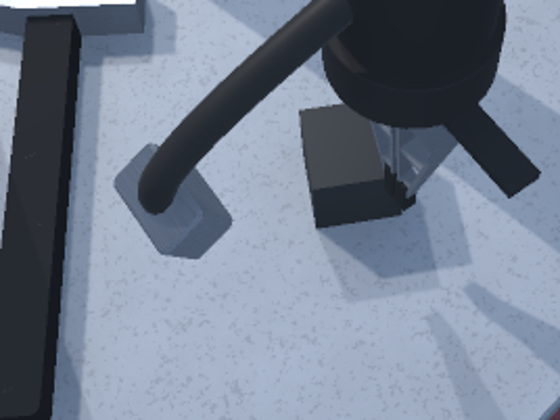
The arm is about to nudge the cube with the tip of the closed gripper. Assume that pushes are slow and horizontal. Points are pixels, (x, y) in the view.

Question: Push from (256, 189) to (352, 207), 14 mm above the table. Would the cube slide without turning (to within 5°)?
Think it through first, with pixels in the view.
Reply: In the view, it goes mostly right.
The center of mass is at (351, 163). Projected to the push's height, it's at (351, 171).
The push's line passes below the center of mass.
Pushing right, below the center of mass, turns it counterclockwise.
Answer: No.
